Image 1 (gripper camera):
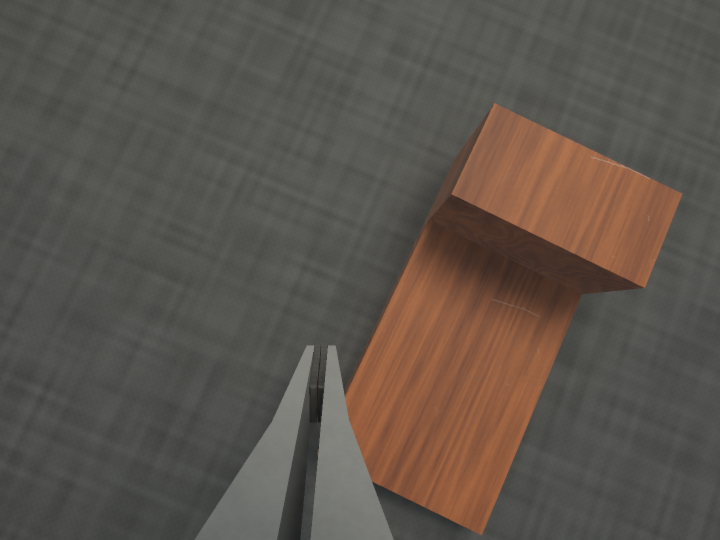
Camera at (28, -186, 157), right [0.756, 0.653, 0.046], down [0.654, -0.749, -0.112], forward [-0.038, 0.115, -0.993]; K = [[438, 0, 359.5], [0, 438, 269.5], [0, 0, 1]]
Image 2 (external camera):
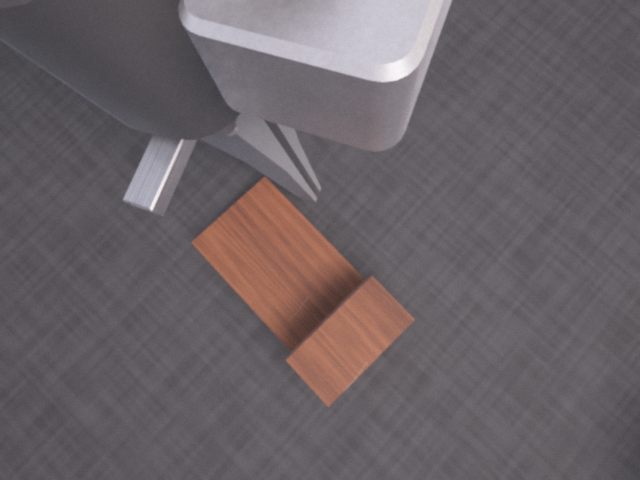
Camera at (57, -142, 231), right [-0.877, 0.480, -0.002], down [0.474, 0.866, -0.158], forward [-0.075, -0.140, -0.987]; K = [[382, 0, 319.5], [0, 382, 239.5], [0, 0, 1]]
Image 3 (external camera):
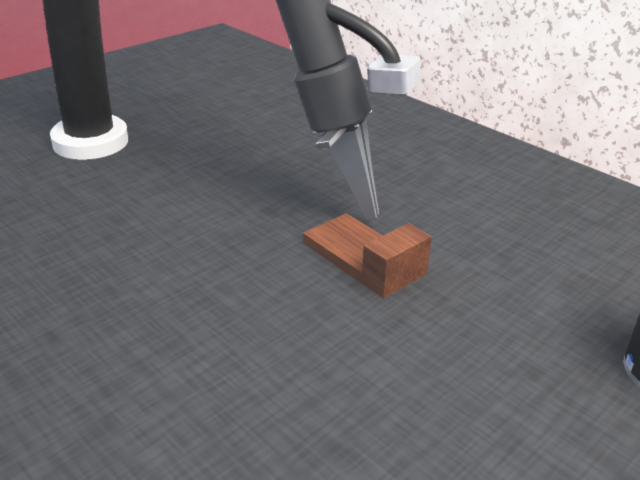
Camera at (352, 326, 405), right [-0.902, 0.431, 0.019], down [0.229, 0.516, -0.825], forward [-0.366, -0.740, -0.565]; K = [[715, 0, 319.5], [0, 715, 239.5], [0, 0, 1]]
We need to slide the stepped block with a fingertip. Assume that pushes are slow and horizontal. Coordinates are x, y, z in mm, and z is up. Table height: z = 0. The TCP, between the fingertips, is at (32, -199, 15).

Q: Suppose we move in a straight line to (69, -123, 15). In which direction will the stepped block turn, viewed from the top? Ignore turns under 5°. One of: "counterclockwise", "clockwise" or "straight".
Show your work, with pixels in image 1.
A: The push goes from (321, 359) to (556, 257).
In image 1, it goes mostly right.
The center of mass is at (494, 285).
The push's line passes through the center of mass.
Pushing right, through the center of mass, slides it with almost no turn.
Answer: straight
